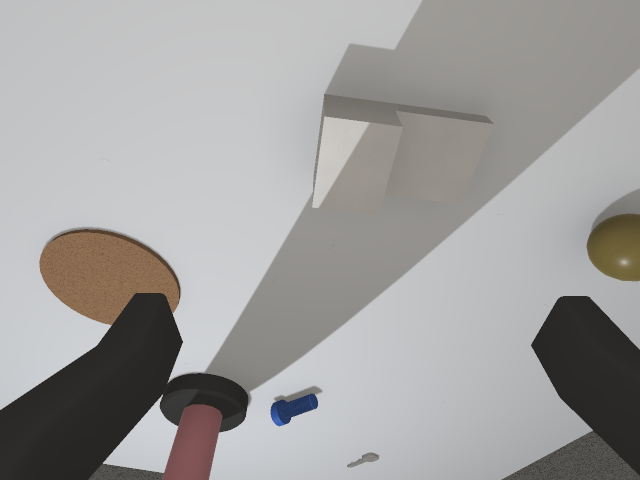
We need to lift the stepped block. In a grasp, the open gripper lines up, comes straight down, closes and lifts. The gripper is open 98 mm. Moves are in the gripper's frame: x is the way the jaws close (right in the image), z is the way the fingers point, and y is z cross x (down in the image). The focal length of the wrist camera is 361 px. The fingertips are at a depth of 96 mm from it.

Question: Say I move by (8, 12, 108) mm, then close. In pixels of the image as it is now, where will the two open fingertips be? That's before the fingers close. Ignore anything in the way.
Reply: (263, 173) and (450, 174)

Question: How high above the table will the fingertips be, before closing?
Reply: 37 mm

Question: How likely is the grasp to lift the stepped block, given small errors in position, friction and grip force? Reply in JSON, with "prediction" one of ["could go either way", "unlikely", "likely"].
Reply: {"prediction": "could go either way"}
